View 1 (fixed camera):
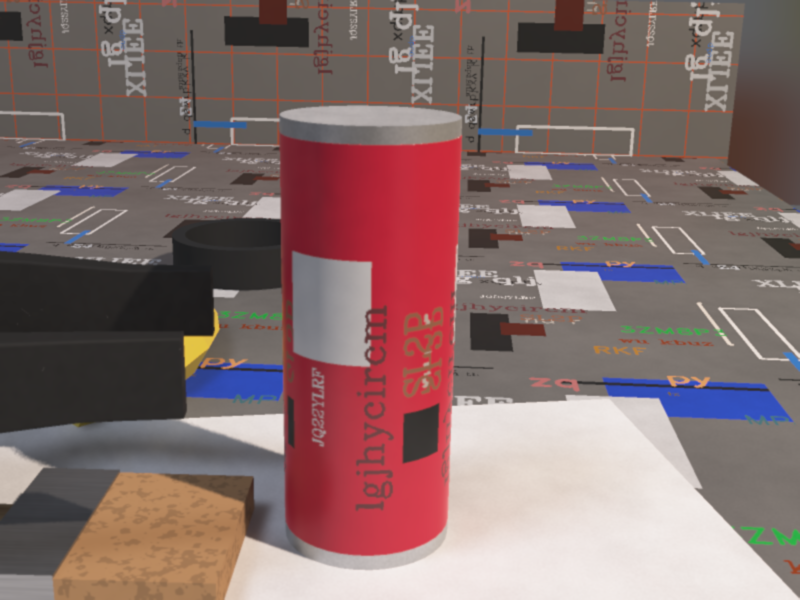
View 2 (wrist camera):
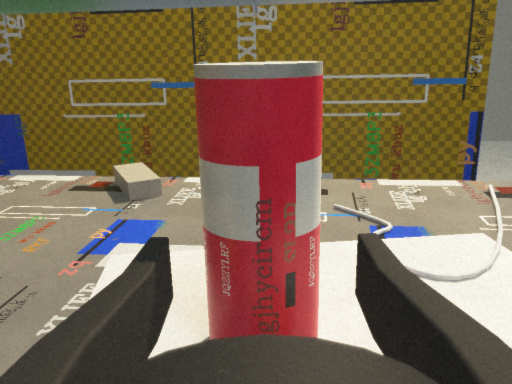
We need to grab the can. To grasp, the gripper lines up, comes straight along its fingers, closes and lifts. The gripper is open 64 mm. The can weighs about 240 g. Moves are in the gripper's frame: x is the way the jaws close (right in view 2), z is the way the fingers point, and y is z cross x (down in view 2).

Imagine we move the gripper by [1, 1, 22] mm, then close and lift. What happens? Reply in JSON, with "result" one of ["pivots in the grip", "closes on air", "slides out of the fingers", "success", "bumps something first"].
{"result": "closes on air"}
